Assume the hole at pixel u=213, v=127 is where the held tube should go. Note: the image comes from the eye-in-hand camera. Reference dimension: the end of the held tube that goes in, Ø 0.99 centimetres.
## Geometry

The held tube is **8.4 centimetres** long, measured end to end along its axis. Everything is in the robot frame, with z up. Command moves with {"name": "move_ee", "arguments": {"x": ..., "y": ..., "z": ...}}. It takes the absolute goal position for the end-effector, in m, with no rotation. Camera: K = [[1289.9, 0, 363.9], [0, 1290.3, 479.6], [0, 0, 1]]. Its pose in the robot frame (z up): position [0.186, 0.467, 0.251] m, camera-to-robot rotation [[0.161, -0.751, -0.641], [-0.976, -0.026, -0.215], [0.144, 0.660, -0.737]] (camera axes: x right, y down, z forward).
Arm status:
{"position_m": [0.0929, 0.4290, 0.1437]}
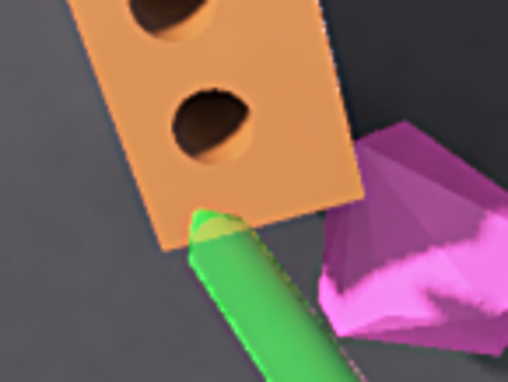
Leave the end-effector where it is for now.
{"name": "move_ee", "arguments": {"x": 0.0929, "y": 0.4290, "z": 0.1437}}
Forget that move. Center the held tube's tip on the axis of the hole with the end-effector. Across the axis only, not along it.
{"name": "move_ee", "arguments": {"x": 0.1001, "y": 0.4270, "z": 0.1437}}
